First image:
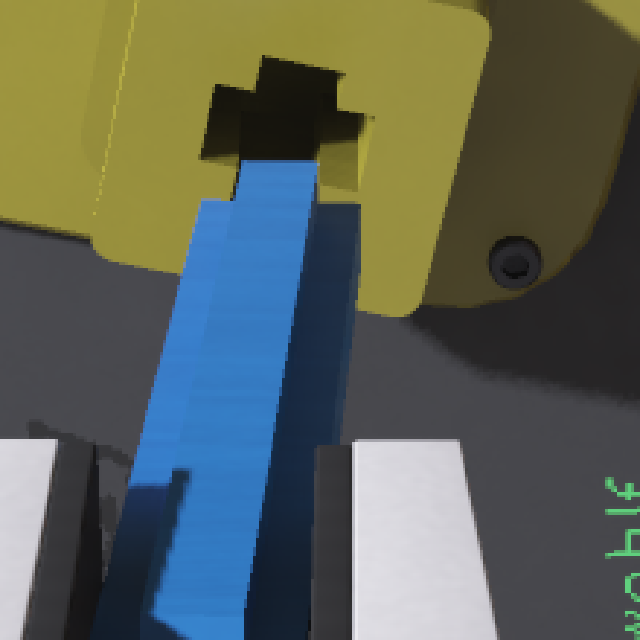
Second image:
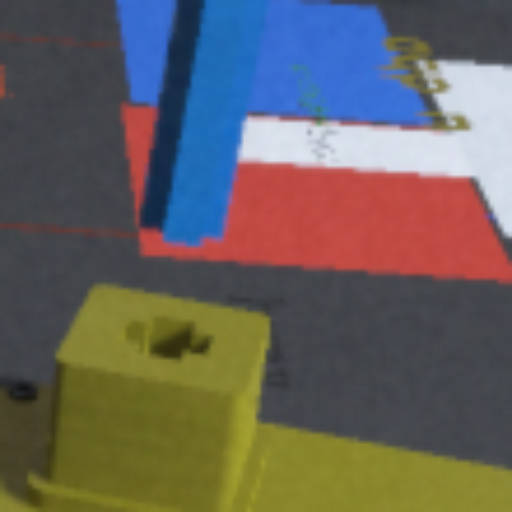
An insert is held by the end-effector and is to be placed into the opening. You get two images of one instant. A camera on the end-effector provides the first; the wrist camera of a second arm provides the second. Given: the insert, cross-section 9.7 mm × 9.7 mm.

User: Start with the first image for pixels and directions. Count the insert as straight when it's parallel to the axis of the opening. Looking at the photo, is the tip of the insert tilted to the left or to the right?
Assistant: To the right.
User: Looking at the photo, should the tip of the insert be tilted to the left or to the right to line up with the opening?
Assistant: To the left.
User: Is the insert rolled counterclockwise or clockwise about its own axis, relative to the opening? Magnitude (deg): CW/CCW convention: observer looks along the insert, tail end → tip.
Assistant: Counterclockwise, 12°
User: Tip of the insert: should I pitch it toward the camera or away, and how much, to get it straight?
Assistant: Toward, 3°
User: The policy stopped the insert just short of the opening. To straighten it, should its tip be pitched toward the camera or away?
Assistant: Its tip should be pitched toward the camera.
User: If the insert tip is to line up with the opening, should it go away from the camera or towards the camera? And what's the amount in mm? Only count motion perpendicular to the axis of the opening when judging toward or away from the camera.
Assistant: 0.0 mm
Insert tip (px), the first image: [281, 236]
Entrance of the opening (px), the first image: [287, 138]
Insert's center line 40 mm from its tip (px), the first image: [224, 546]
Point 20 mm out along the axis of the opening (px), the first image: [279, 274]
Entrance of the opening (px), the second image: [166, 337]
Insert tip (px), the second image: [180, 225]
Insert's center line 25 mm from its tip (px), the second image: [217, 26]
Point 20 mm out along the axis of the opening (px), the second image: [185, 183]
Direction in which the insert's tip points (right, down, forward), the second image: [-0.14, 0.86, 0.49]
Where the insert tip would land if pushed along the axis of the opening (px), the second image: [166, 337]
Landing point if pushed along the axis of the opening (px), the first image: [286, 138]
